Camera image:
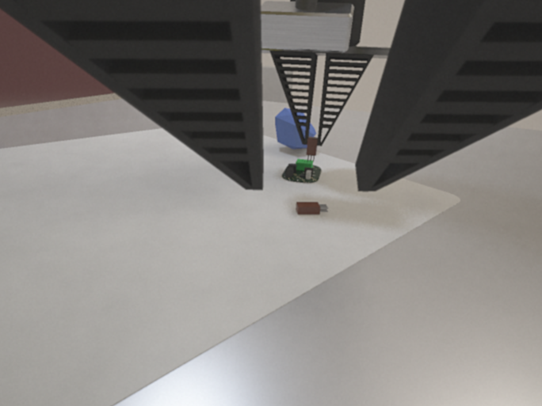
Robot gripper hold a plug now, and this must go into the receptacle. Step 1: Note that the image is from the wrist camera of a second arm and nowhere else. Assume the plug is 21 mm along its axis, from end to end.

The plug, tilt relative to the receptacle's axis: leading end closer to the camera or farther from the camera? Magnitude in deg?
Hard to tell from this view: somewhere between 28° closer and 6° farther. I'd look again from closer, or from another side.
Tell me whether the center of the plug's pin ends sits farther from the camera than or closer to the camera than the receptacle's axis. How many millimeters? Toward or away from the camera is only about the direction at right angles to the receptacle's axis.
Hard to tell from this view: probably between 16.0 mm closer and 3.0 mm closer. I'd look again from closer, or from another side.
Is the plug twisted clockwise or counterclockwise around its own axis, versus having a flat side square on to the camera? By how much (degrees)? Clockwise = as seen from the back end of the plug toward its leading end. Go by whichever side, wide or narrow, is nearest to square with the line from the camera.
Hard to tell from this view: somewhere between 58° clockwise and 13° counterclockwise. A closer look or another angle would help.
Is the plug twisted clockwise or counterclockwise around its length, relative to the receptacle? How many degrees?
Hard to tell from this view: somewhere between 13° clockwise and 58° counterclockwise. A closer look or another angle would help.
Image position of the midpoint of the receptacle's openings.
(304, 161)
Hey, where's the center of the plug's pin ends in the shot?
(310, 161)
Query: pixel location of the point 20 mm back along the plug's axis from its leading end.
(312, 139)
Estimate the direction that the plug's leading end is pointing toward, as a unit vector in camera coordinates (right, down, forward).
[-0.04, 0.90, 0.43]
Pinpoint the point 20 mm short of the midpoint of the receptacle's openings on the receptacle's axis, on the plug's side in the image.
(306, 139)
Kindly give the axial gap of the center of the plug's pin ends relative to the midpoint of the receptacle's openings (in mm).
2.0 mm
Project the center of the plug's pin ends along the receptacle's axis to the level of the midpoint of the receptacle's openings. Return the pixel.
(310, 163)
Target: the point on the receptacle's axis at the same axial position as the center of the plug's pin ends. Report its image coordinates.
(304, 159)
